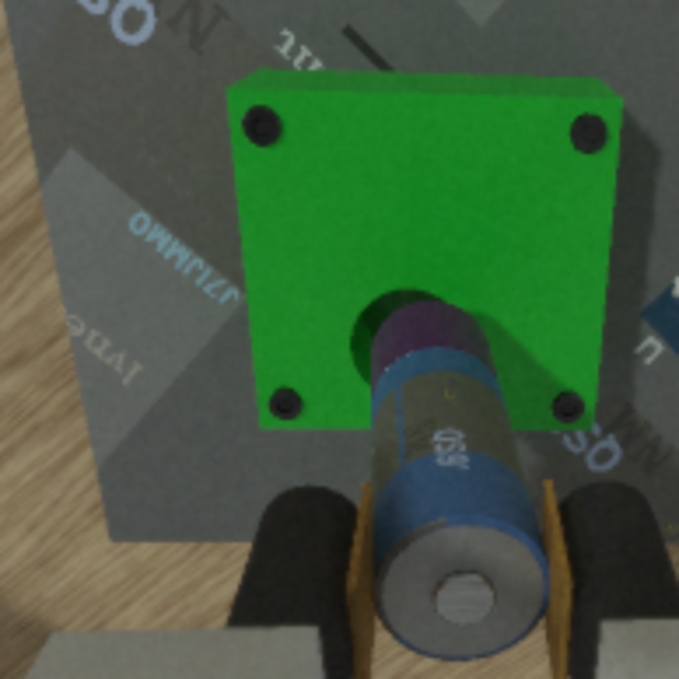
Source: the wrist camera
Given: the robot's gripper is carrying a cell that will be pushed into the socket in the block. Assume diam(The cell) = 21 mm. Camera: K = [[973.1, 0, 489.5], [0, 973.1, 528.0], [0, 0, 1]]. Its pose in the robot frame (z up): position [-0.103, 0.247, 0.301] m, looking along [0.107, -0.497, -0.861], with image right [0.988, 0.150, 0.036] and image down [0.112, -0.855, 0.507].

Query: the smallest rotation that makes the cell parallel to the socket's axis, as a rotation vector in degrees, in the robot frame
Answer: [-2, -4, 0]

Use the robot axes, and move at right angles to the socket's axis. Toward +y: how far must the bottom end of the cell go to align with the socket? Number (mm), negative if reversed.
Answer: -3.7

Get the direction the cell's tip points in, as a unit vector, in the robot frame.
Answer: [-0.08, 0.03, -1.00]

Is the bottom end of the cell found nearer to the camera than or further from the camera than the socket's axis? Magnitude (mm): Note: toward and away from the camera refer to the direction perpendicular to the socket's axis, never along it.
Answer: nearer, 3.5 mm

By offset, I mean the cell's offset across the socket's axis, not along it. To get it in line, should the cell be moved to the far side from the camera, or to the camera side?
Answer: To the far side from the camera, 3.5 mm.

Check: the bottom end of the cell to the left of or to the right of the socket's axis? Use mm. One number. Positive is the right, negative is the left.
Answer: 3.9

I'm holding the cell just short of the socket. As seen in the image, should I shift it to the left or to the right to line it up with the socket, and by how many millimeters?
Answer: To the left, 3.9 mm

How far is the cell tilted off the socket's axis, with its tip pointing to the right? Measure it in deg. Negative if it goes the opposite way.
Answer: -4

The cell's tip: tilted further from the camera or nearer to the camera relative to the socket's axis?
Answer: nearer

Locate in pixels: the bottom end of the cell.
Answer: (430, 357)

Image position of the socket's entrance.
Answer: (410, 347)

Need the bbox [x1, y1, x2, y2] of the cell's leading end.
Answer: [371, 300, 489, 411]

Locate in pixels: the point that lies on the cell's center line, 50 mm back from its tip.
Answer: (451, 504)

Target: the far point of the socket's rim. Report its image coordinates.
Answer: (406, 402)

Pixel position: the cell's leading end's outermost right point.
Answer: (489, 360)

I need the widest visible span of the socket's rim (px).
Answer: 119 px

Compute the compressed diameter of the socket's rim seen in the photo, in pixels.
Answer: 112 px

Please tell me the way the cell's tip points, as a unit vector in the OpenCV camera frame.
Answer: [-0.11, -0.54, 0.84]

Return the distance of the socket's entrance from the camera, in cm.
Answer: 18.9 cm

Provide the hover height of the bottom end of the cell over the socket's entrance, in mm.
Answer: 13.8 mm

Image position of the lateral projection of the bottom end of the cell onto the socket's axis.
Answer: (407, 374)

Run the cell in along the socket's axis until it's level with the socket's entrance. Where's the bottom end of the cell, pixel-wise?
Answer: (431, 331)

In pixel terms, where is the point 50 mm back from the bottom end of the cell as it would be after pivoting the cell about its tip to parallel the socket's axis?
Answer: (424, 492)
